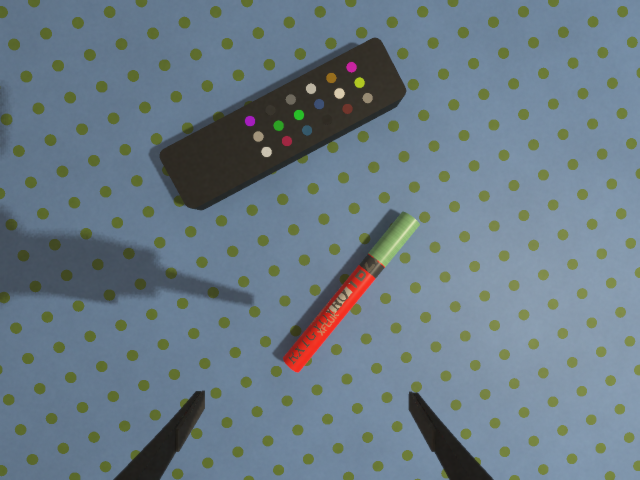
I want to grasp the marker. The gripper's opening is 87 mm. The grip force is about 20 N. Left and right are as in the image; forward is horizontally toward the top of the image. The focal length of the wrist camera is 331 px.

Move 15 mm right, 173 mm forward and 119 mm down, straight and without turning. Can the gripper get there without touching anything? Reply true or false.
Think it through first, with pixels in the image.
Path of the gripper's tip: (307, 399) to (327, 101)
Height above the table: 112 mm to -7 mm
After 166 mm, a finger hits the remote at (262, 132).
Answer: false
